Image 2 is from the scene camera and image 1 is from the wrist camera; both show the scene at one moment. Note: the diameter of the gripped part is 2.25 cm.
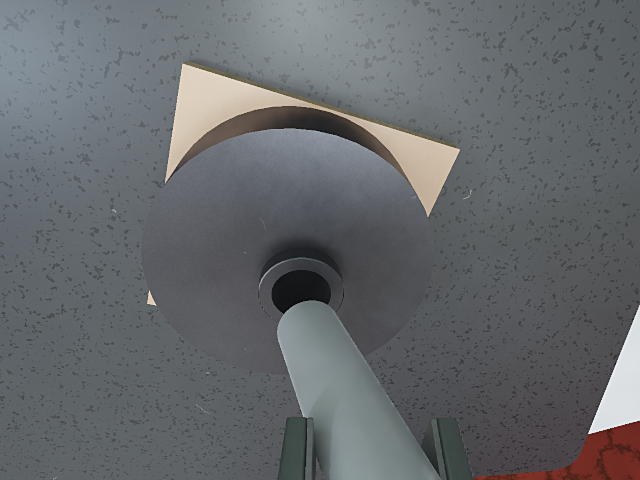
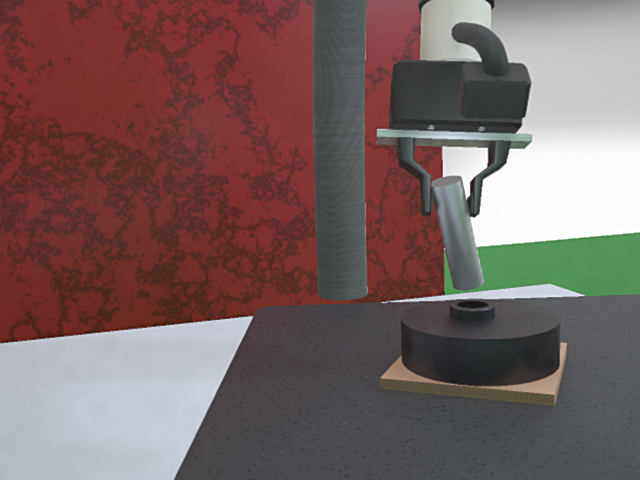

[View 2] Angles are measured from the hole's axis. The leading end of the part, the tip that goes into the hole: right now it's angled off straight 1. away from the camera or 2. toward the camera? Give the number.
1
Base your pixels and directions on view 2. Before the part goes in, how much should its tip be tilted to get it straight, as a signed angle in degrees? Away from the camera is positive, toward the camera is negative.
-13°
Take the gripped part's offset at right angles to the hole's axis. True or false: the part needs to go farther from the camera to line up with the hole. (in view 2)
False
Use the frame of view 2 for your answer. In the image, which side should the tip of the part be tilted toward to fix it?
Left
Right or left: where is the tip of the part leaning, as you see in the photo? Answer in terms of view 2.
right
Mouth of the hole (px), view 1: [301, 294]
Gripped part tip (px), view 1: [308, 329]
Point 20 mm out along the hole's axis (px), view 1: [302, 330]
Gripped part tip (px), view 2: [468, 283]
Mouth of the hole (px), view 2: [472, 304]
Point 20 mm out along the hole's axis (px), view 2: [472, 277]
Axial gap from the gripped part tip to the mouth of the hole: 14.8 mm
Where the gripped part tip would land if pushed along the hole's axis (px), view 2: [468, 303]
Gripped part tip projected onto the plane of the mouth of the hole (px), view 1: [307, 303]
